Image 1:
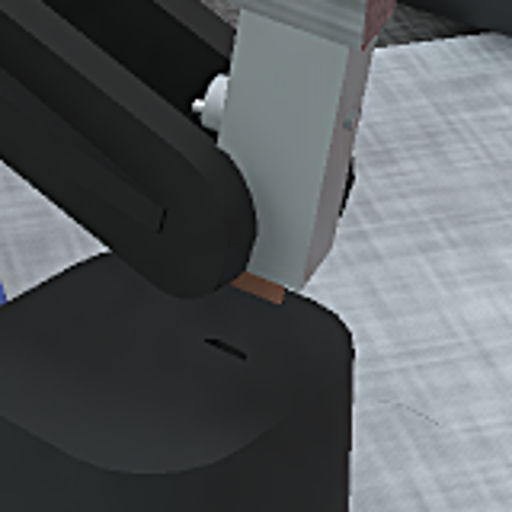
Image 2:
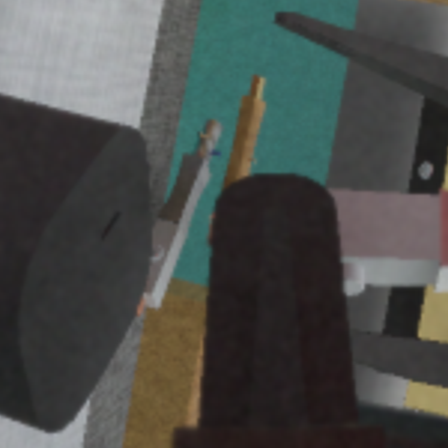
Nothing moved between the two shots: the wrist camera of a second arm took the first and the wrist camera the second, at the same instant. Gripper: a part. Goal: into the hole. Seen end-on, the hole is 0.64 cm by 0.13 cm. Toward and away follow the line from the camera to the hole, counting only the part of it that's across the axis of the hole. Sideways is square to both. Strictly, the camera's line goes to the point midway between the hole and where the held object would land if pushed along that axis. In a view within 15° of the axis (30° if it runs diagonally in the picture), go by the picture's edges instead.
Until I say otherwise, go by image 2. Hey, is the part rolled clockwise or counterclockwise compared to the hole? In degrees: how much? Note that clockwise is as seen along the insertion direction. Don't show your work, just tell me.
18° counterclockwise

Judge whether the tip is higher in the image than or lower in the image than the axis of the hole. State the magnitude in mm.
3.0 mm higher

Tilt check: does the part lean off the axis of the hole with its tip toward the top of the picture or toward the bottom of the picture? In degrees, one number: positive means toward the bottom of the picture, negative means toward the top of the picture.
+9

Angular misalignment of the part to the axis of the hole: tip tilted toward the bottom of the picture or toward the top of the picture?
down

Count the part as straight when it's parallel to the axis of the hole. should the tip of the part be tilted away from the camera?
yes

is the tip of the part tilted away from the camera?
no

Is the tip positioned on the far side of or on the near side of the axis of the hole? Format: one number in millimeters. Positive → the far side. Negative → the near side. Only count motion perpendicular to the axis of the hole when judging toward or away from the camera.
+7.6

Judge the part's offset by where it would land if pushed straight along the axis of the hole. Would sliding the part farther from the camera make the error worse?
Yes
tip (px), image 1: (257, 293)
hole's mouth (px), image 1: (227, 348)
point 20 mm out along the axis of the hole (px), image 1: (223, 186)
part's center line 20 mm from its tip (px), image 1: (289, 127)
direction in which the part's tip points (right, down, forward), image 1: [-0.12, 0.66, 0.74]
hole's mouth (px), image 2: (111, 224)
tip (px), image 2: (209, 227)
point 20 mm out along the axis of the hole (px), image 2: (248, 259)
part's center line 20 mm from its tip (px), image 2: (350, 237)
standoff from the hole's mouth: 11.7 mm
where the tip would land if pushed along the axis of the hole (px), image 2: (134, 208)
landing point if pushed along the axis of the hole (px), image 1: (258, 386)

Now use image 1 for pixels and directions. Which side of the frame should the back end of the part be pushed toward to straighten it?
Left

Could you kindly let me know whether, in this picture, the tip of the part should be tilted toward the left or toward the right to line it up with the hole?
The tip should be tilted toward the right.

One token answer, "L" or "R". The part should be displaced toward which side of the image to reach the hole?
L

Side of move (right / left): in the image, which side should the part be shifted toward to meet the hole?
Left
